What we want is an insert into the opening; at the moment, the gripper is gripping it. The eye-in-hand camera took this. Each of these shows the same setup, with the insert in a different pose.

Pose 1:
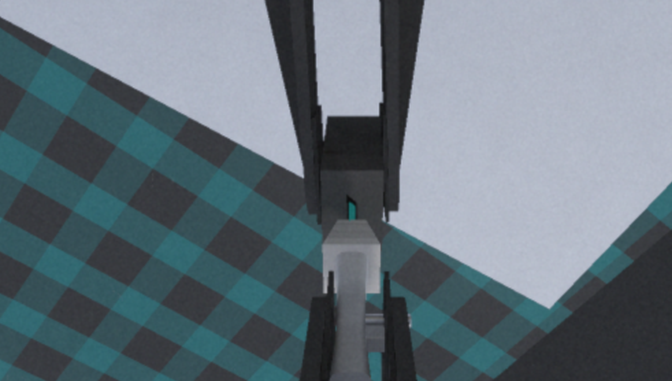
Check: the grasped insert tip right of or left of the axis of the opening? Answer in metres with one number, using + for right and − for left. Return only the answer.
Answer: 0.000
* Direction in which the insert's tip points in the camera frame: [-0.01, -0.46, 0.89]
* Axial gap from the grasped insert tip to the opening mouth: 0.001 m

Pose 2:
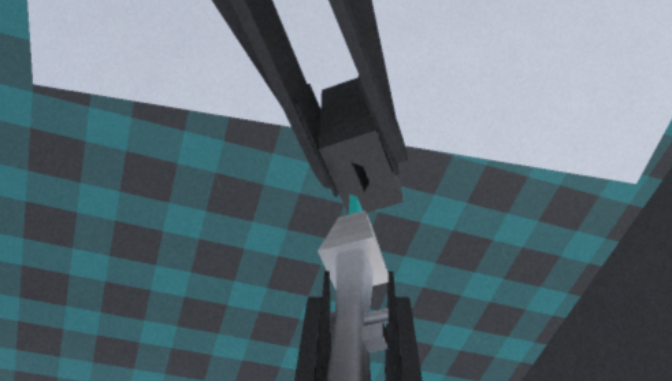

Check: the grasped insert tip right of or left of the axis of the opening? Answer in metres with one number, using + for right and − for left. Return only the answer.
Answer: -0.001
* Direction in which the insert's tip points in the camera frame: [0.02, -0.53, 0.85]
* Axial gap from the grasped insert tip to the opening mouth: 0.011 m

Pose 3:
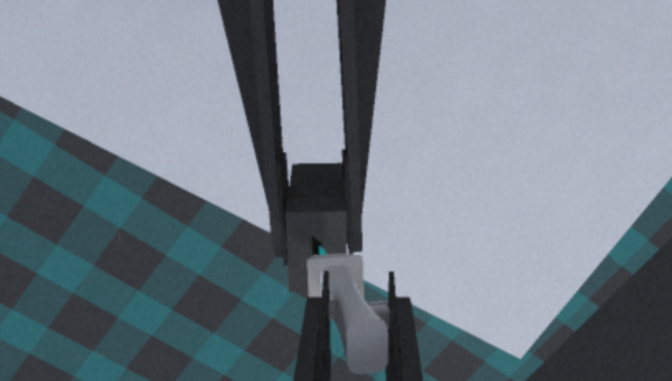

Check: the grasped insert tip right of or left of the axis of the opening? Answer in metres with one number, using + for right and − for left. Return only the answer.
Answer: +0.001
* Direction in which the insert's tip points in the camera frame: [-0.19, -0.12, 0.98]
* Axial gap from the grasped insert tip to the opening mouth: 0.002 m

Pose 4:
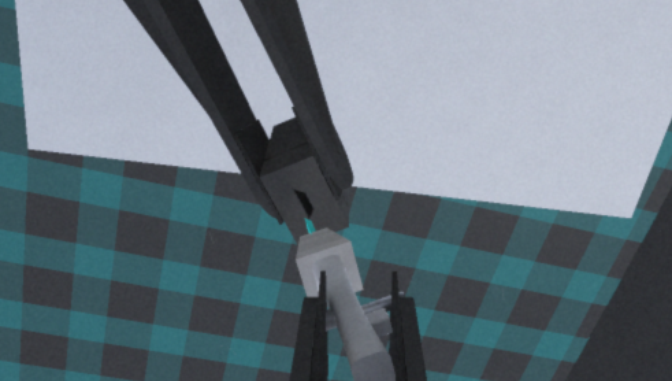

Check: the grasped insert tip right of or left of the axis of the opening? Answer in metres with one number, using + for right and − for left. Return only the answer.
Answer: +0.002
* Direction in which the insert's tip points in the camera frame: [-0.26, -0.35, 0.90]
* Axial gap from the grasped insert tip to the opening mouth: 0.011 m

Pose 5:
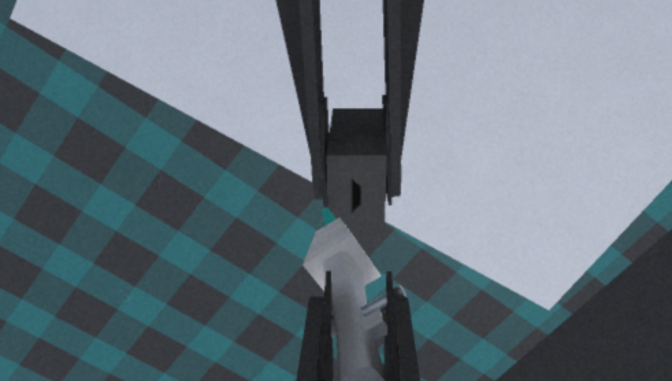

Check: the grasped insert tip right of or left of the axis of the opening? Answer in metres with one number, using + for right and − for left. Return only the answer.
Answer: -0.005
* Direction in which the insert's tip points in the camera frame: [-0.14, -0.44, 0.89]
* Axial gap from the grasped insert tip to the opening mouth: 0.009 m

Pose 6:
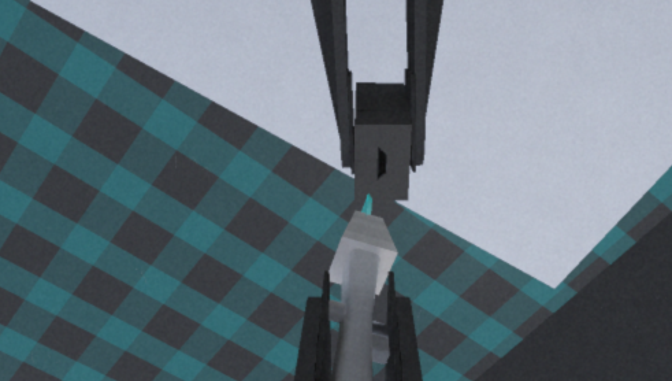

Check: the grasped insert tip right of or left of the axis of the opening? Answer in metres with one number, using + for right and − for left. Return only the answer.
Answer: -0.004
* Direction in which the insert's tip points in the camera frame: [0.06, -0.53, 0.85]
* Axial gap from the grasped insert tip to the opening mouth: 0.019 m

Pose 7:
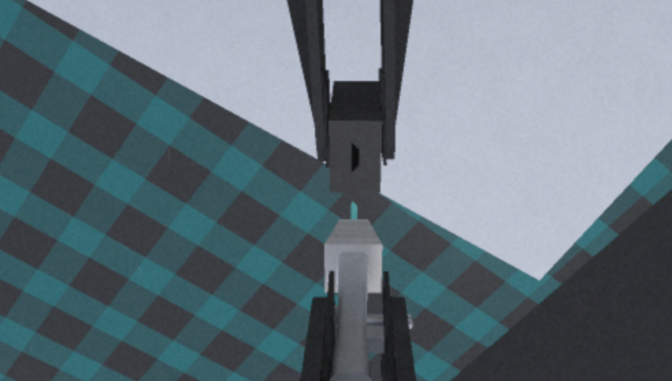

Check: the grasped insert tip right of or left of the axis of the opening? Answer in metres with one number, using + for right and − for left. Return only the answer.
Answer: 0.000
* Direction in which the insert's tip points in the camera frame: [0.00, -0.46, 0.89]
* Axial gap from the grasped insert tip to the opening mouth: 0.028 m

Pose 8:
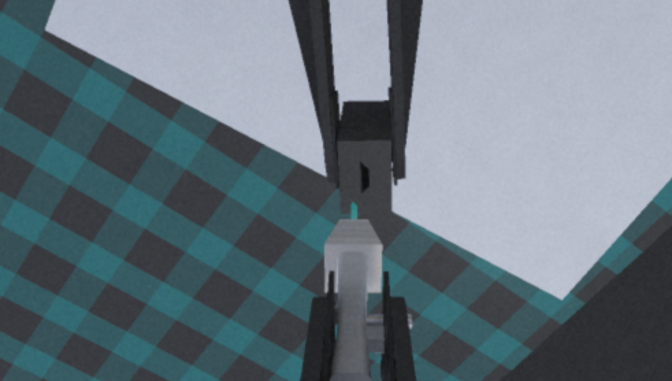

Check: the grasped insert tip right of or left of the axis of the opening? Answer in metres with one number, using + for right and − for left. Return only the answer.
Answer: -0.002
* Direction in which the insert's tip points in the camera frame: [0.00, -0.46, 0.89]
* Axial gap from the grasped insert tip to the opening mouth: 0.024 m
